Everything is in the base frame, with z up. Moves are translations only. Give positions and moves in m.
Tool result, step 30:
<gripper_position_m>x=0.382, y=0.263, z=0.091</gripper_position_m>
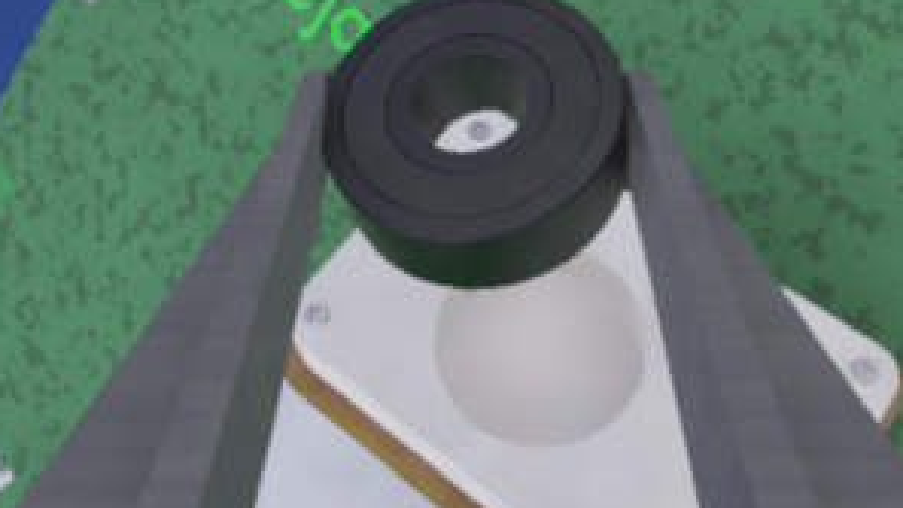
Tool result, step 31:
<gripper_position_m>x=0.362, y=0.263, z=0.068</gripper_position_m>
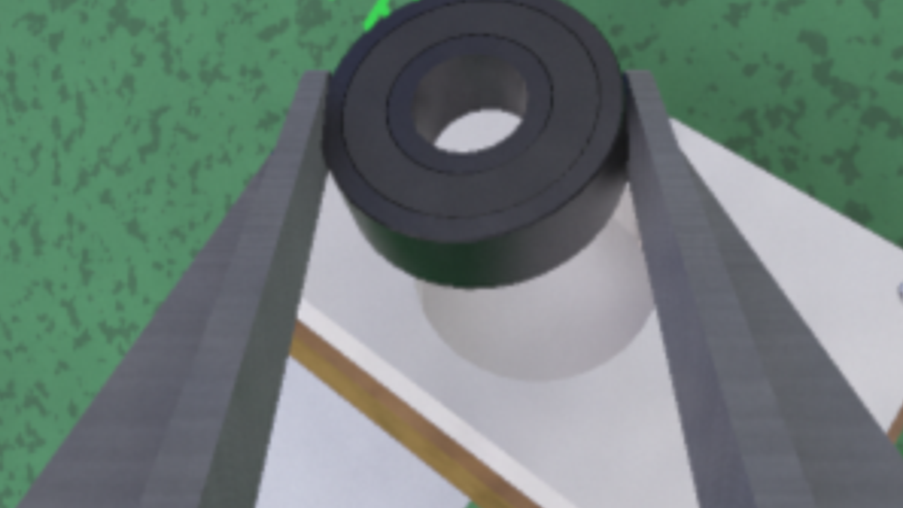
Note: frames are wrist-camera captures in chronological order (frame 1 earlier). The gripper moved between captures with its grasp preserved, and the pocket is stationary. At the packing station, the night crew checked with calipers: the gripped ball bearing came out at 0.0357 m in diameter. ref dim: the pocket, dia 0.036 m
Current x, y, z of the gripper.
x=0.362, y=0.263, z=0.068
